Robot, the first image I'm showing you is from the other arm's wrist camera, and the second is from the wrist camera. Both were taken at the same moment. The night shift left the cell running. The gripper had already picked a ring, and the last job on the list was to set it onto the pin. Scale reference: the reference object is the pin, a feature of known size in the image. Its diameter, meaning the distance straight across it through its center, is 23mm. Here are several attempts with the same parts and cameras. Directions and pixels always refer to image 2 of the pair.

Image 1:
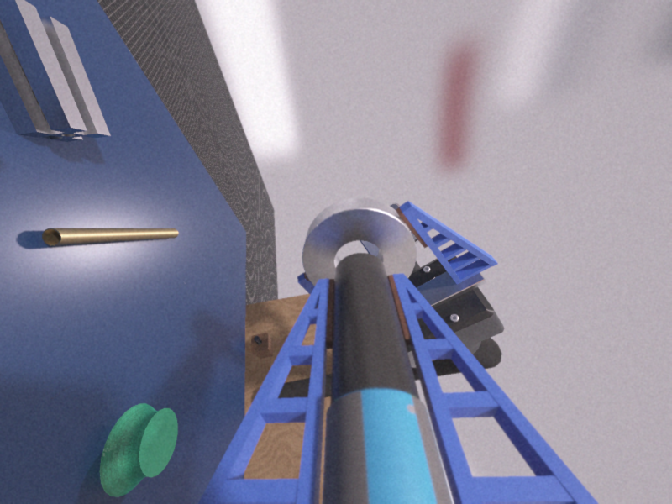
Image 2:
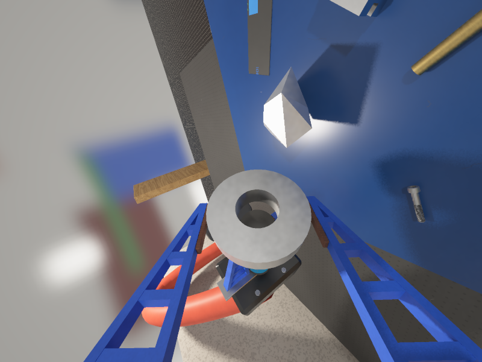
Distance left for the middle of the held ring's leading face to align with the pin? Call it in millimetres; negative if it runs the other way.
0.0
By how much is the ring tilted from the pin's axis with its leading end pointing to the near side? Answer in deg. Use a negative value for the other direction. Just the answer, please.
0

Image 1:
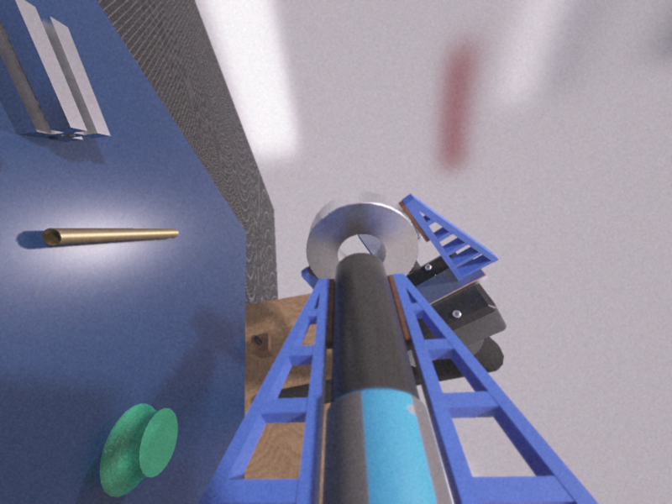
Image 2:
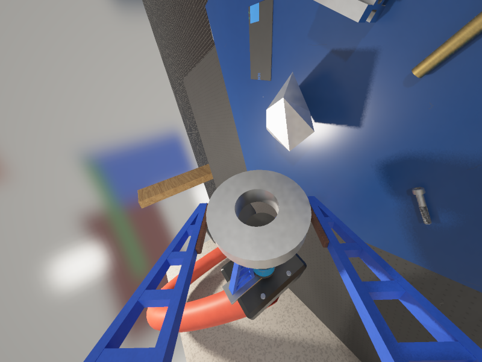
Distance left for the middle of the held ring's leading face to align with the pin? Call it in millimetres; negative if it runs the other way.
-2.3
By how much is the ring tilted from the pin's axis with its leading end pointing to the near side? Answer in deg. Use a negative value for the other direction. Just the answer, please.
2
